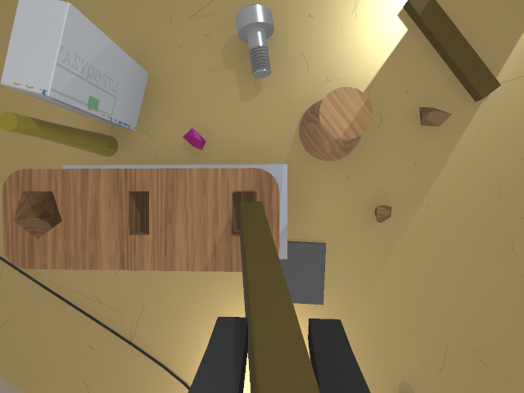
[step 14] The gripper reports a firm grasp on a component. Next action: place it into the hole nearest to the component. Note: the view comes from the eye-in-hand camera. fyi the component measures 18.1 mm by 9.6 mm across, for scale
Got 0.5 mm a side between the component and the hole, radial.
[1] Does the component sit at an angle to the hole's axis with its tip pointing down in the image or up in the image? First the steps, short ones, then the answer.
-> Tip at (250, 221)
50 mm back along its center line: (264, 301)
If it were straight, that would be at (233, 246)
The difference has a component of 58.9 px down in the image
At about 3.92 px/mm, that's 58.9 / 3.92 = 15.0 mm
Its back end leans asin(15.0 / 50) = 17° that way, so its tip points up in the image
So: Up
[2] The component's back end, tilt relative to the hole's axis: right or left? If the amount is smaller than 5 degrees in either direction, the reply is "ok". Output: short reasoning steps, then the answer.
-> Tip at (250, 221)
50 mm back along its center line: (264, 301)
If it were straight, that would be at (233, 246)
The difference has a component of 30.1 px right
At about 3.93 px/mm, that's 30.1 / 3.93 = 7.7 mm
Its back end leans asin(7.7 / 50) = 9° that way, so its tip points left
So: Right
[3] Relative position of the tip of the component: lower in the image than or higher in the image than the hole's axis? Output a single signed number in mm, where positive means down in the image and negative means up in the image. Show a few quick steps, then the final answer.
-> Tip at (250, 221), hole at (243, 213)
Gap along the axis ≈ 4.4 mm
Pushed straight in, it lands at (251, 220)
Its miss has a component of 7.2 px down in the image
Scale that way ≈ 2.26 px/mm
Offset = 7.2 / 2.26 = 3.2 mm
So: 3.2
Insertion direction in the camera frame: [0.05, -0.02, 1.00]
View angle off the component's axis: 25 degrees
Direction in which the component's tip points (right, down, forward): [-0.11, -0.32, 0.94]
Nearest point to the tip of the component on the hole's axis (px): (242, 214)
